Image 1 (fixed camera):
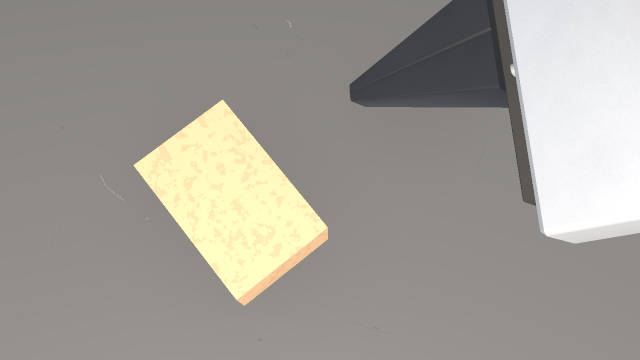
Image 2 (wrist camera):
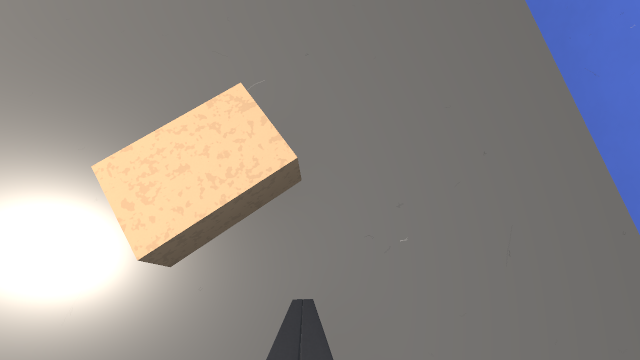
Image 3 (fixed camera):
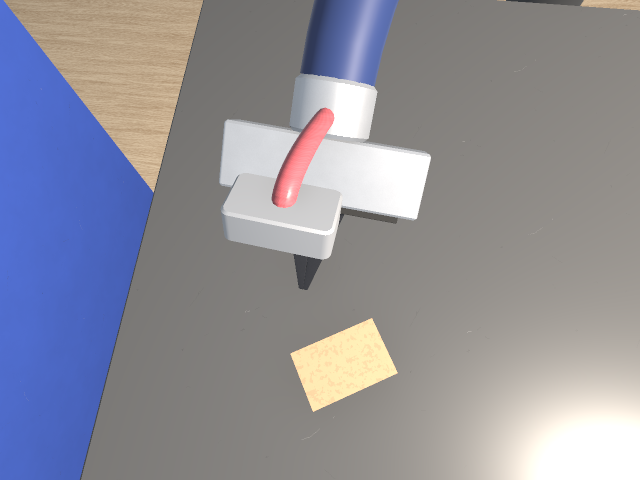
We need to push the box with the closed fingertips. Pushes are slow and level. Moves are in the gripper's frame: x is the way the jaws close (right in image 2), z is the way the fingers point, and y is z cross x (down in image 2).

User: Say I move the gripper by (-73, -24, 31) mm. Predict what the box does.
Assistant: It slides, and turns clockwise by about 30° (seen from above).

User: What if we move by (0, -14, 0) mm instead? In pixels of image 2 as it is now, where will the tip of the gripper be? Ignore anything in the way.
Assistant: (301, 282)

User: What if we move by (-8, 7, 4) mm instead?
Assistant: (286, 308)

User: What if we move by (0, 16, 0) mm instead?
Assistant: (304, 331)

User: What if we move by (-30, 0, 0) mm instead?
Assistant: (228, 307)

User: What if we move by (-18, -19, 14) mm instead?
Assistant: (258, 247)
